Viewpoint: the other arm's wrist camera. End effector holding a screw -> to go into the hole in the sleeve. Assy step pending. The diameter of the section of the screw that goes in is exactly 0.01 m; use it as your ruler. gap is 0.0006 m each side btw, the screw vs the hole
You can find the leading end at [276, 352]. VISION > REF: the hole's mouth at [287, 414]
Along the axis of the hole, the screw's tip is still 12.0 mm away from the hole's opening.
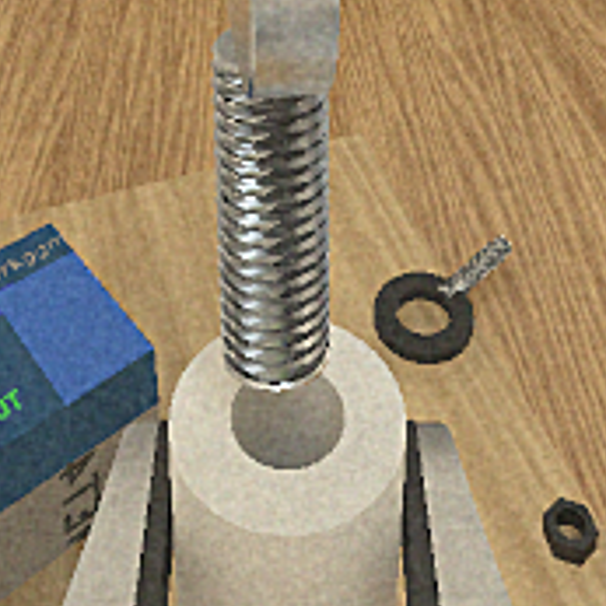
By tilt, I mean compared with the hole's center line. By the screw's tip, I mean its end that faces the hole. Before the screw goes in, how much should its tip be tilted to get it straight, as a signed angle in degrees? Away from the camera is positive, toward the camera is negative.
+7°
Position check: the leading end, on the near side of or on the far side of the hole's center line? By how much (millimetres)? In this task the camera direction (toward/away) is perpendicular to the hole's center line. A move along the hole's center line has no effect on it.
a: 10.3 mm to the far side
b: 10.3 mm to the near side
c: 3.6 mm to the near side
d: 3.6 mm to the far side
c
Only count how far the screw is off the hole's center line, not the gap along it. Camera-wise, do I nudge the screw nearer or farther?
farther
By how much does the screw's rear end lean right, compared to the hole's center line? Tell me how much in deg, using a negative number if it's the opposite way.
-1
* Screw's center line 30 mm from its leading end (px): [269, 44]
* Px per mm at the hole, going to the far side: 9.5
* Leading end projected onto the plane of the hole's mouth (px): [276, 449]
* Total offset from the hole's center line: 3.7 mm
